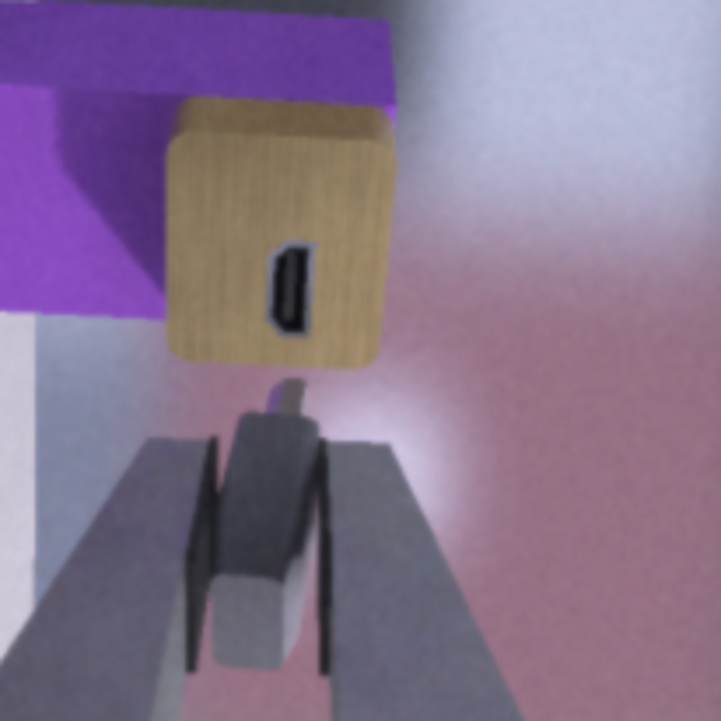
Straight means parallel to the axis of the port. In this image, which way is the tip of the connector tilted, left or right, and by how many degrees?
Right, 6 degrees
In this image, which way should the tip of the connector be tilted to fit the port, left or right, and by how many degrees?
Left, 6 degrees
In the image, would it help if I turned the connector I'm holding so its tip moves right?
No
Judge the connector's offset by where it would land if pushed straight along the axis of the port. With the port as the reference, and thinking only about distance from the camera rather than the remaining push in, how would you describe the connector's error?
Closer to the camera than the target
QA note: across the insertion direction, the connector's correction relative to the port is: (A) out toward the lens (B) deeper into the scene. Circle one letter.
B
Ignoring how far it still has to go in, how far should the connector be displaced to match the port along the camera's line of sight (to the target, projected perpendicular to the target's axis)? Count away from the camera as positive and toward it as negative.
+4.6 mm
